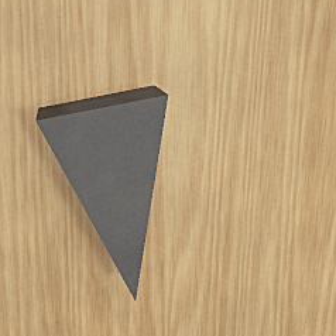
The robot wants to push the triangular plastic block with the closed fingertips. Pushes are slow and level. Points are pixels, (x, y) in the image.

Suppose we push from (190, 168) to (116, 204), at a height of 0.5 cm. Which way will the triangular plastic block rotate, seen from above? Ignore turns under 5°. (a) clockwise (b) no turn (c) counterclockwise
a

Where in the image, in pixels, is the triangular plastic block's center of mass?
(109, 166)
